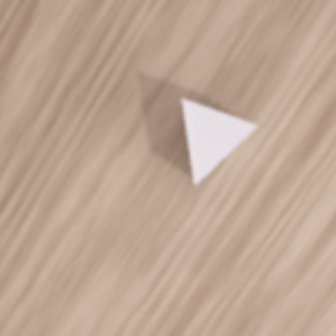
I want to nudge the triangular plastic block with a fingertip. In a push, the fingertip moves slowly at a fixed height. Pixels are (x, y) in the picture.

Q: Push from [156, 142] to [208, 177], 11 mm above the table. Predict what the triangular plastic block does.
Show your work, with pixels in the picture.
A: In the picture, it goes mostly right.
The center of mass is at [210, 137].
The push's line passes below the center of mass.
Pushing right, below the center of mass, turns it counterclockwise.
Answer: It slides, and turns counterclockwise by about 40° (seen from above).
